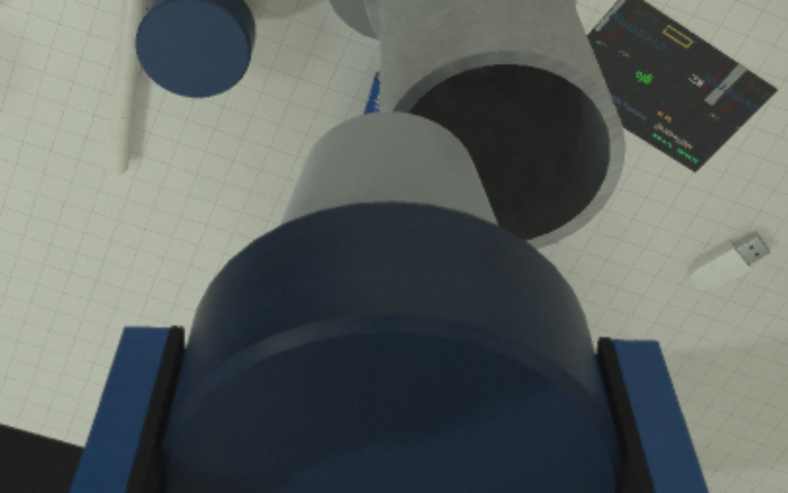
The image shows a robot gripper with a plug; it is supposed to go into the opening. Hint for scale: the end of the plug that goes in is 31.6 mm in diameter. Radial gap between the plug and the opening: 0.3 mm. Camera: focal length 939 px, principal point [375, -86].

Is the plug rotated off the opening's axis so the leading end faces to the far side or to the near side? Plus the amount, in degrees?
0°

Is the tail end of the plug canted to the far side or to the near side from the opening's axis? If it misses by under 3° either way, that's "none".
none

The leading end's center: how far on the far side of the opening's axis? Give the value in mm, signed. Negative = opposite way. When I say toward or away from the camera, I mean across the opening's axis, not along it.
-3.3

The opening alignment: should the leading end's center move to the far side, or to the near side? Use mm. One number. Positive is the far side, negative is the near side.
3.3

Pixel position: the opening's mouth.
[501, 157]

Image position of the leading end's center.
[388, 186]

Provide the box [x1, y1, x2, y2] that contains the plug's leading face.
[300, 112, 476, 256]

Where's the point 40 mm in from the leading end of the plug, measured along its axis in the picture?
[389, 443]

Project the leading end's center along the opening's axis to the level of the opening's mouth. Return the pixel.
[388, 148]

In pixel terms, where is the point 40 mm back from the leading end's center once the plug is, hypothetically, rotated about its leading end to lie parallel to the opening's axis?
[389, 443]

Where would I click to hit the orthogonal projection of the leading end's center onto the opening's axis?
[509, 196]
